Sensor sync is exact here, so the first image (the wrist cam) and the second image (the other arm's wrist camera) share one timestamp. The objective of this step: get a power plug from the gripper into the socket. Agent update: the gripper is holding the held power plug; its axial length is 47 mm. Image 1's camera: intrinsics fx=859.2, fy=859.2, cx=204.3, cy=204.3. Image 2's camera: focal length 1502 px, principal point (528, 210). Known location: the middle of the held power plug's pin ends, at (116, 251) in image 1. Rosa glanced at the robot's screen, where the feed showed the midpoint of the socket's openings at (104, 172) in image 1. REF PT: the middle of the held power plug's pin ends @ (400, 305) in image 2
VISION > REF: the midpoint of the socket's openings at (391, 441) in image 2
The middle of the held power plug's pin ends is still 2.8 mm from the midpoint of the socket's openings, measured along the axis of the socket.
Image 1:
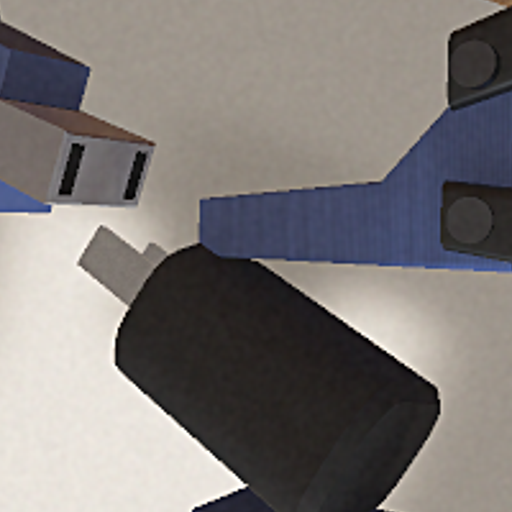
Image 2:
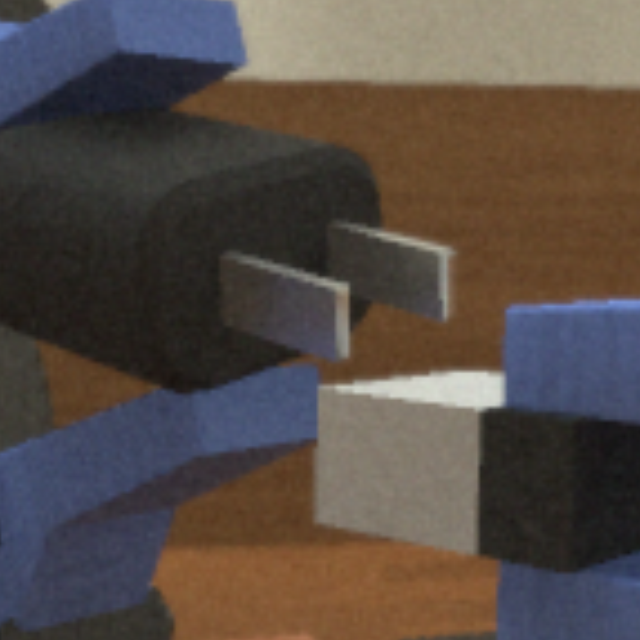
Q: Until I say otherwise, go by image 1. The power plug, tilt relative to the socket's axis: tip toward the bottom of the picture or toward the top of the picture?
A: Up

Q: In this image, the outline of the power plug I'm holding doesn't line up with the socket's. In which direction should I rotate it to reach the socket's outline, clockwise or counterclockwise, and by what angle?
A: Counterclockwise, 13°.

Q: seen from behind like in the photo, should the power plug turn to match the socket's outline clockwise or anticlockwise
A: anticlockwise
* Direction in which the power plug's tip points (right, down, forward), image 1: [-0.70, -0.48, 0.52]
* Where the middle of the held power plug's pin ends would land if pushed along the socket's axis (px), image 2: (425, 307)

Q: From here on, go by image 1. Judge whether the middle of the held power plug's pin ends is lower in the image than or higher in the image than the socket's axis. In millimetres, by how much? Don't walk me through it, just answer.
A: Lower, 9.1 mm
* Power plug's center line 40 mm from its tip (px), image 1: (334, 424)
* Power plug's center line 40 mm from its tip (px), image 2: (111, 220)

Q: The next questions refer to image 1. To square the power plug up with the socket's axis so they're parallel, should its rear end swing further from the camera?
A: No

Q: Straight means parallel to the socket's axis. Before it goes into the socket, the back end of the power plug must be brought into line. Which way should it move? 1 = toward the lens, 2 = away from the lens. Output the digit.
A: 1
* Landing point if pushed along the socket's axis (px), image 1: (103, 244)

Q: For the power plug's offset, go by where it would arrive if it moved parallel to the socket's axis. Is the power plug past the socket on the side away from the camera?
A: Yes

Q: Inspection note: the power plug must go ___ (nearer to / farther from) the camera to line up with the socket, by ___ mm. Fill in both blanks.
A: Nearer to, 6.8 mm
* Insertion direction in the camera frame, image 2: [0.81, 0.02, -0.59]

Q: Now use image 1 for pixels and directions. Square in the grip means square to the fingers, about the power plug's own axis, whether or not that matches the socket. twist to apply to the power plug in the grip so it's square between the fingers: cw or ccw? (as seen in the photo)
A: ccw

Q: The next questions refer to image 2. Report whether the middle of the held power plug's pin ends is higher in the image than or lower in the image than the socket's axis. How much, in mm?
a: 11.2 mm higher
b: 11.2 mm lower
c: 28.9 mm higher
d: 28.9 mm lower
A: a

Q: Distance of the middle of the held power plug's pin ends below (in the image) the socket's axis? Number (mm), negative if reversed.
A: -11.2

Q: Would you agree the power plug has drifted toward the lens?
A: No
